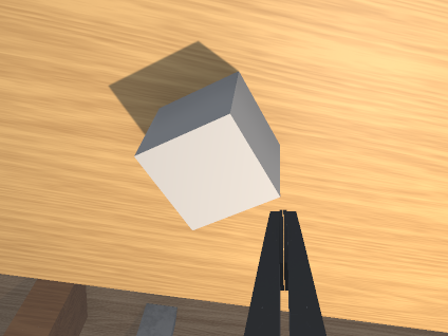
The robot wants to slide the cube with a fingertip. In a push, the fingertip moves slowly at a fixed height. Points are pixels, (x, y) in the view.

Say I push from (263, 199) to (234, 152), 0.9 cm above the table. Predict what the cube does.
It slides along with almost no turn.
